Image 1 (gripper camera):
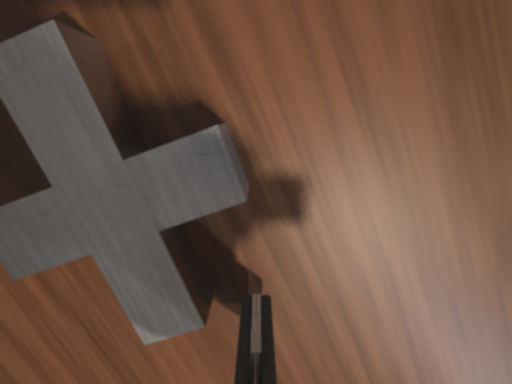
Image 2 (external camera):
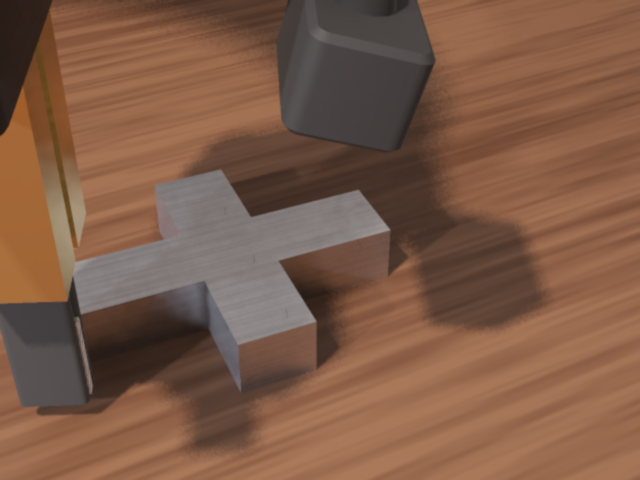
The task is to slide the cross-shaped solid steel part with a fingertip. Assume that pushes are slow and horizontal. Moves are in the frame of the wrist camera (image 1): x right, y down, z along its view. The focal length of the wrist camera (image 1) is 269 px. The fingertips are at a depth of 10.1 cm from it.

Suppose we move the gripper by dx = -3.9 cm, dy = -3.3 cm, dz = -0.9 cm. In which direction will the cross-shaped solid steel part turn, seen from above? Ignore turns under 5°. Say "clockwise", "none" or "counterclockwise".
clockwise

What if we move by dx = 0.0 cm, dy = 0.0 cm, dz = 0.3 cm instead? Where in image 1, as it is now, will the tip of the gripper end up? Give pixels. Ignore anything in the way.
[256, 311]
